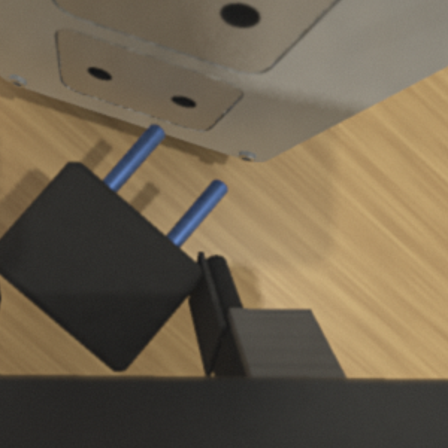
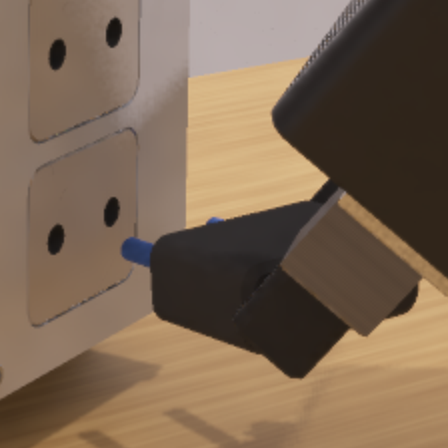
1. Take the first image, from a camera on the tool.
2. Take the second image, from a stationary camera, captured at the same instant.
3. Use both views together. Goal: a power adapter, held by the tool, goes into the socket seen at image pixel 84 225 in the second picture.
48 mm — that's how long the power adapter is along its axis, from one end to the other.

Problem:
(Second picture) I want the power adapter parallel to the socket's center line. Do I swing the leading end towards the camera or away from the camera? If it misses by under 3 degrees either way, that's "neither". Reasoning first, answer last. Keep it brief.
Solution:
If it were straight, the power adapter would be seen about 62° from end-on
It's seen about 38° from end-on
Its back end leans 62 - 38 = 24° towards the camera, so its leading end points away from the camera
Answer: Towards

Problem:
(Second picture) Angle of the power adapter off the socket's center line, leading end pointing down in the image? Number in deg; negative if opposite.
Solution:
-4

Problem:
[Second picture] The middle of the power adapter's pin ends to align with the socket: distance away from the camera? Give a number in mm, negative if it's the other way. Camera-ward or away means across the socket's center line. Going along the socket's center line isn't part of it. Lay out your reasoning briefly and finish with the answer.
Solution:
The second picture: leading end at (170, 238), socket at (84, 225)
The first picture: leading end at (190, 157), socket at (141, 88)
Let g be the gap along the axis, d the offset away from the second picture's camera, and s the offset downward in the second picture
s ≈ -0.9 mm
In the second picture it looks 16.1 mm out along the axis: 0.87 g + 0.5 d = 16.1
In the first picture it looks 15.3 mm across the axis (right is positive): 0.93 d - 0.38 s = 15.3
Solving: g = 9.3 mm, d = 16.1 mm
Answer: -16.1
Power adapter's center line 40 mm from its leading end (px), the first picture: (76, 289)
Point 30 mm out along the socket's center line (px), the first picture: (100, 222)
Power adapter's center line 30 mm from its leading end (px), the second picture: (271, 270)
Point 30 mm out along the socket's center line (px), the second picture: (229, 255)
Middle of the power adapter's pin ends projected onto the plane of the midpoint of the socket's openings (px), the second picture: (127, 229)
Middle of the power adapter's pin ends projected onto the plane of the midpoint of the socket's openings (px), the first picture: (203, 117)

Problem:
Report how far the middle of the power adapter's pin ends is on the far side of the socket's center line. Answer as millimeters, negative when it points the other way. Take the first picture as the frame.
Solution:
6.4
